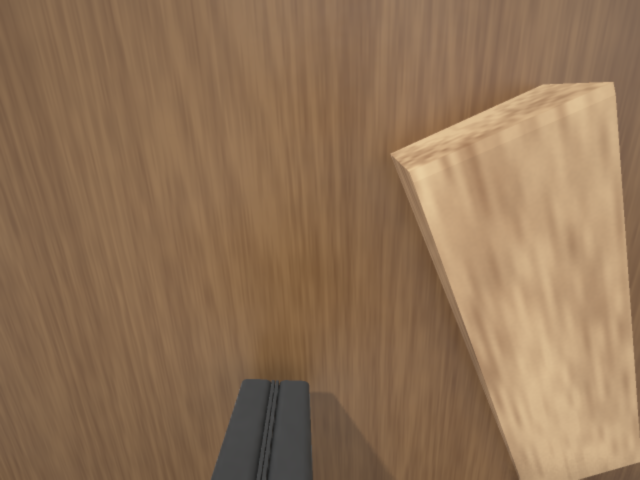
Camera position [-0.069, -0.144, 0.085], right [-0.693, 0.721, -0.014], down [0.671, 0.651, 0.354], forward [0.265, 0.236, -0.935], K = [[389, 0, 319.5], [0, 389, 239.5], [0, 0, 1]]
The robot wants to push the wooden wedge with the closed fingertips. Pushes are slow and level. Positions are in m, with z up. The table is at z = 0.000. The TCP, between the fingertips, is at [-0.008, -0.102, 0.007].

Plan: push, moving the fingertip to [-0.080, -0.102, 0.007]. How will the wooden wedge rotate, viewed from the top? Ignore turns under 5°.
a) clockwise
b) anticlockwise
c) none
a

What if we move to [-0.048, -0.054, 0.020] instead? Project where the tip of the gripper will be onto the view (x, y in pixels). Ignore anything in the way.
[546, 458]

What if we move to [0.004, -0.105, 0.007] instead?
[236, 419]
